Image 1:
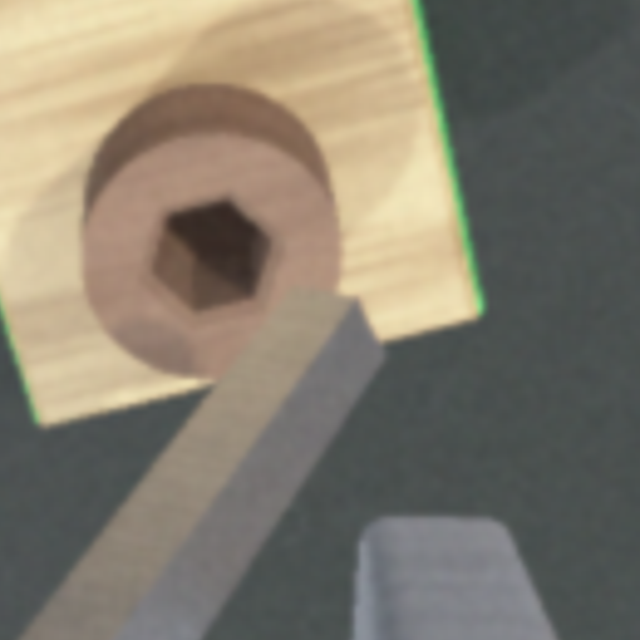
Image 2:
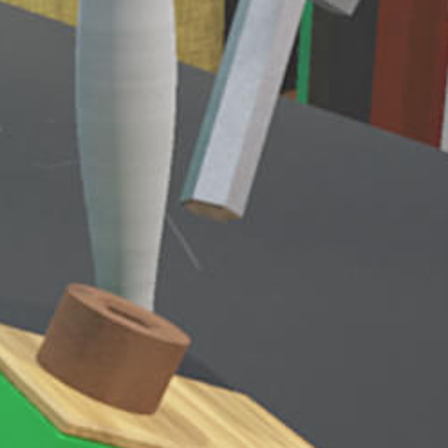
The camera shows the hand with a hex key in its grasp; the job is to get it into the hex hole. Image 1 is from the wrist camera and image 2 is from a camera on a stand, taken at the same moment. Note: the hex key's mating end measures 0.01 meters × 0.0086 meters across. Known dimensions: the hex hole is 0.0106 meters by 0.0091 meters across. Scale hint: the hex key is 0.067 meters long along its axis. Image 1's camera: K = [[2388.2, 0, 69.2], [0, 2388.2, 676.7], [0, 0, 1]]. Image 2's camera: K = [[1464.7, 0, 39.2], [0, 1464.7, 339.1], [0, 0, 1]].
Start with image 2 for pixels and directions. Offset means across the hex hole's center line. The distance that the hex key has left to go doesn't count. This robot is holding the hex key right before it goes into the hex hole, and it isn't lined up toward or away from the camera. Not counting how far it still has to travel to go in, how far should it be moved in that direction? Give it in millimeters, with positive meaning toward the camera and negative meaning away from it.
-6.5 mm

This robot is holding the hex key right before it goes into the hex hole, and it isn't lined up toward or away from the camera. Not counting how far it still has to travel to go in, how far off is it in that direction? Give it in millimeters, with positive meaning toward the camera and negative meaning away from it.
+6.5 mm

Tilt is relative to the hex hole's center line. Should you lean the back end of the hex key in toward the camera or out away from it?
toward

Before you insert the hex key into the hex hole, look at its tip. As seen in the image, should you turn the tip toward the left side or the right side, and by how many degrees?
The left side, 8 degrees

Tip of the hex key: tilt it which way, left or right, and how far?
8° to the left

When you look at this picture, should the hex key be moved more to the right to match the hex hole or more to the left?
left
